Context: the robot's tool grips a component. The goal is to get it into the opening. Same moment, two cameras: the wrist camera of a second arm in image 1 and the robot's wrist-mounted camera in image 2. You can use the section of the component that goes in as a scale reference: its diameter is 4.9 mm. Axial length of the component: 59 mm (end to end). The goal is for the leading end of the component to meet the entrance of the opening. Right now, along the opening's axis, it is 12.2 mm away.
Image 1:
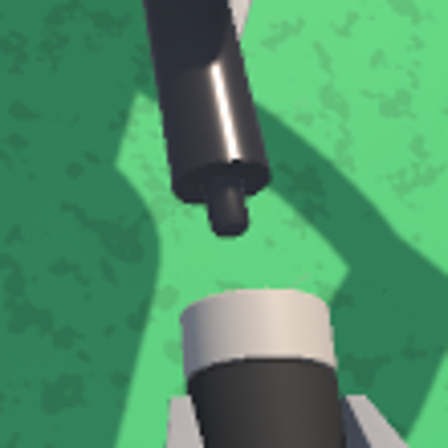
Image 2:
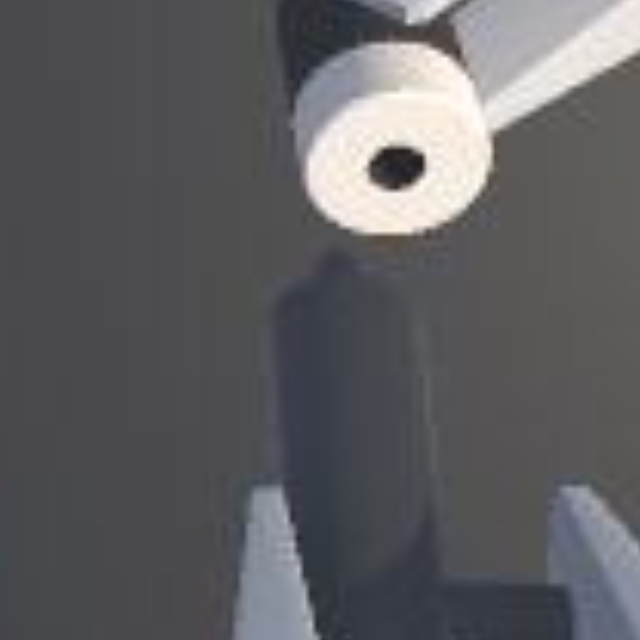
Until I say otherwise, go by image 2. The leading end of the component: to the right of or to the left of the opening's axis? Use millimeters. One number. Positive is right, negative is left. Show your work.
Leading end at [338, 266], opening at [396, 167]
Gap along the axis ≈ 12.2 mm
Pushed straight in, it lands at [321, 172]
Its miss has a component of 74.8 px left
Scale that way ≈ 11.54 px/mm
Offset = 74.8 / 11.54 = 6.5 mm
Final answer: -6.5

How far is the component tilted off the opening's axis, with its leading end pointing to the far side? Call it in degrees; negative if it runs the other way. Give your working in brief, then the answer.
If it were straight, the component would be seen about 43° from end-on
It's seen about 47° from end-on
Its tail end leans 47 - 43 = 4° to the far side, so its leading end points to the near side
Final answer: -4

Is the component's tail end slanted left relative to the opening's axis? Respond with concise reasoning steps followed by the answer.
Leading end at [338, 266]
30 mm back along its center line: [363, 574]
If it were straight, that would be at [392, 553]
The difference has a component of 33.2 px left
At about 14.17 px/mm, that's 33.2 / 14.17 = 2.3 mm
Its tail end leans asin(2.3 / 30) = 4° that way, so its leading end points right
Final answer: yes

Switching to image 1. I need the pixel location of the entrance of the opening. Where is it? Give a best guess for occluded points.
[253, 311]

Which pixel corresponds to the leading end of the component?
[231, 231]

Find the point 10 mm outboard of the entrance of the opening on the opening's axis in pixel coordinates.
[244, 228]

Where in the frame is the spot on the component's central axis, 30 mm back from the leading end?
[190, 26]

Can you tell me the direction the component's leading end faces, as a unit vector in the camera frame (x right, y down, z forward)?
[0.08, 0.84, -0.54]

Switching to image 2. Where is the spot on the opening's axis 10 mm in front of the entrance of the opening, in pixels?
[414, 244]

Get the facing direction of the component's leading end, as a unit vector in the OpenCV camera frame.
[0.07, -0.64, 0.77]

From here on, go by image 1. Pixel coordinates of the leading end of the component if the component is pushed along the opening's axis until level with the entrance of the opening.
[241, 329]
